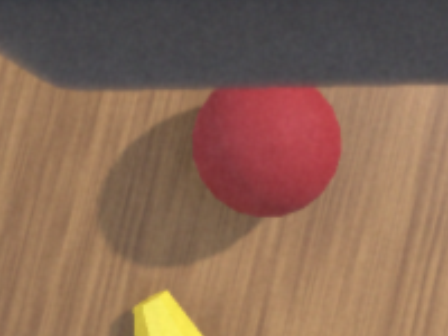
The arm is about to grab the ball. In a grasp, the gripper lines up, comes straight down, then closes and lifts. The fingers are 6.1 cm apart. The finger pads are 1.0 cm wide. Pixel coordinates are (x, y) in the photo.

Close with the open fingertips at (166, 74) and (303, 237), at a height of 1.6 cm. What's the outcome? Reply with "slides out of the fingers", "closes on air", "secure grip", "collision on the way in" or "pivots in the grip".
secure grip
